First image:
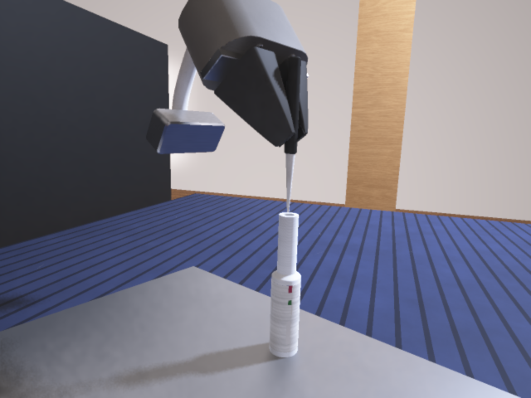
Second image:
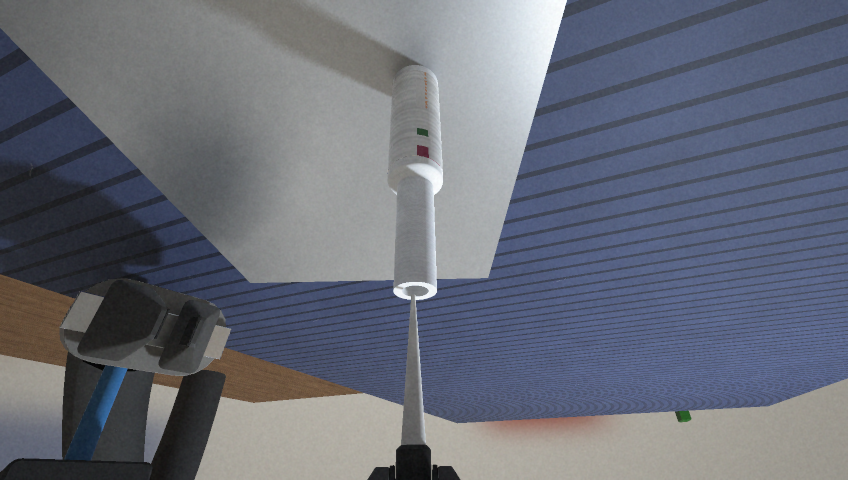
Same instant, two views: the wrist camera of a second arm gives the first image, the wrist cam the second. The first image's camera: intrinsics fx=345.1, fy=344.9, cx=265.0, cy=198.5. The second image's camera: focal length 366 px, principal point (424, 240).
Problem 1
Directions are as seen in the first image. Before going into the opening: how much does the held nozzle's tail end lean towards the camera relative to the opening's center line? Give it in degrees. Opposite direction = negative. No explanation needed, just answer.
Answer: 0
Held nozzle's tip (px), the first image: (287, 212)
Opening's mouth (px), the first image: (288, 214)
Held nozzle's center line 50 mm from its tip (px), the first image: (290, 141)
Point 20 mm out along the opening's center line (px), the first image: (289, 186)
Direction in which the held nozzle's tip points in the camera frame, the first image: [-0.03, 0.98, 0.18]
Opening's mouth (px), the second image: (415, 291)
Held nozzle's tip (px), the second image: (413, 295)
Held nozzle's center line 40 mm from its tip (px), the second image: (413, 438)
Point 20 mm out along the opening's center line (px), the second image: (415, 354)
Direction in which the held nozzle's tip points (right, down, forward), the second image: [-0.02, -0.85, 0.53]
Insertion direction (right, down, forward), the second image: [-0.01, -0.85, 0.53]
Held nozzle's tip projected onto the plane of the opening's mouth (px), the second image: (413, 290)
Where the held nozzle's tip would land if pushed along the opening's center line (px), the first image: (287, 214)
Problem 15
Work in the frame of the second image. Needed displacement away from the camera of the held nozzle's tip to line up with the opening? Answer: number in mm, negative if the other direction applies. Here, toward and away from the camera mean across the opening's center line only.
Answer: 0.4
